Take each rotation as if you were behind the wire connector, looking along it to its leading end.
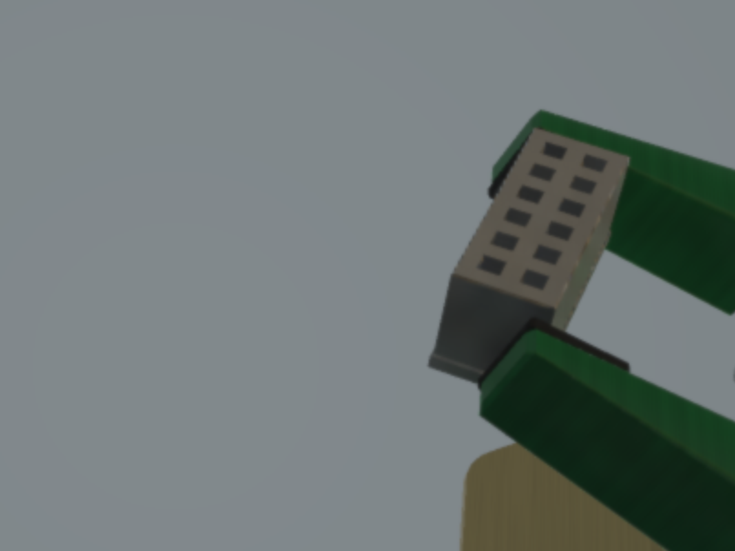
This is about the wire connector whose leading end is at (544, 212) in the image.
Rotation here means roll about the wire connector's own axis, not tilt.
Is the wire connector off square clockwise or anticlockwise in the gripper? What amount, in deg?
Anticlockwise, 16°
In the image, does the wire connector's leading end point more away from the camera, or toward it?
Toward
